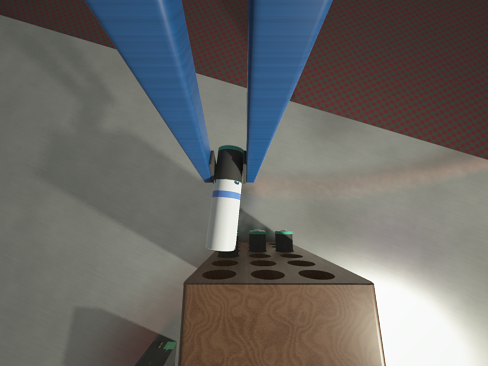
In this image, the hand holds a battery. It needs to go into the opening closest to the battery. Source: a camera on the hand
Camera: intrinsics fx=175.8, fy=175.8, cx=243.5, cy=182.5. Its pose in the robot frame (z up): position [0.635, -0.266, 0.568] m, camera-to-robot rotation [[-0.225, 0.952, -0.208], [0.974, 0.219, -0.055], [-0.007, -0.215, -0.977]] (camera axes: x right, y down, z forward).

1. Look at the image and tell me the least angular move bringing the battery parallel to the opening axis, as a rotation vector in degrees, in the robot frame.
[0, 0, 5]
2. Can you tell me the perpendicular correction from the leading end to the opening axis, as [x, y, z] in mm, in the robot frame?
[0.0, 0.0, 1.8]
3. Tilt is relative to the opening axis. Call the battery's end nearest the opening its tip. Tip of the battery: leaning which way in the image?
Left
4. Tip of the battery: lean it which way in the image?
Right
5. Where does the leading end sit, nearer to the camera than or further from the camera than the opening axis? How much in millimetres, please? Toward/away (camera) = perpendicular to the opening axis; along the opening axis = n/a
2 mm further
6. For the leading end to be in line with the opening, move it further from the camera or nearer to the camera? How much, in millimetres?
2 mm nearer
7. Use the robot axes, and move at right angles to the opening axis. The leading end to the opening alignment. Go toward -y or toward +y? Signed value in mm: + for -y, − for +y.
0
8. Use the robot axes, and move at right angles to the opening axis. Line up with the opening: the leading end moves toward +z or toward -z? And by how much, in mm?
2 mm +z
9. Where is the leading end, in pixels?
(220, 248)
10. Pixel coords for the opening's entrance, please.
(219, 274)
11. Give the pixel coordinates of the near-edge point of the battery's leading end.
(220, 251)
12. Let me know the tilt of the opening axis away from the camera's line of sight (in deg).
75
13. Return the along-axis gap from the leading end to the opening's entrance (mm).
14
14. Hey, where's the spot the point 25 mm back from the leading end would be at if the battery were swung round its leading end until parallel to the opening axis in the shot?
(221, 207)
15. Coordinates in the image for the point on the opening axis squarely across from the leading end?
(220, 248)
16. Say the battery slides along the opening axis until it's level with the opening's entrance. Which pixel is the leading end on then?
(219, 273)
